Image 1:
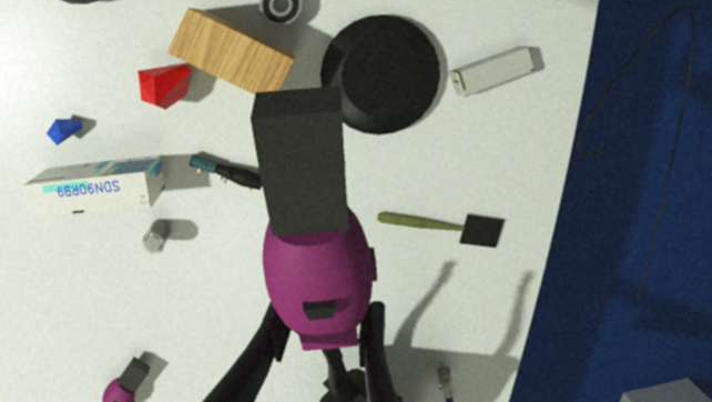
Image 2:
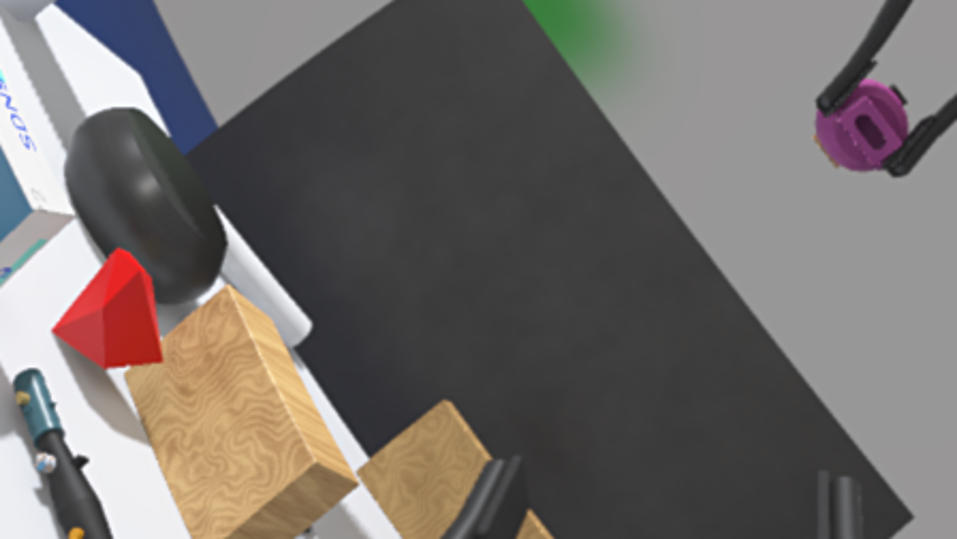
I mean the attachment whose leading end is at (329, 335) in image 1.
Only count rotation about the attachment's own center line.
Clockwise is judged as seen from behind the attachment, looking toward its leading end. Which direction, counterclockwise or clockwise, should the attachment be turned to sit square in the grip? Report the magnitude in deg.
10° clockwise
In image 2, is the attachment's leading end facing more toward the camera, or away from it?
Toward
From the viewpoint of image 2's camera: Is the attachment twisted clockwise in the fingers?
Yes
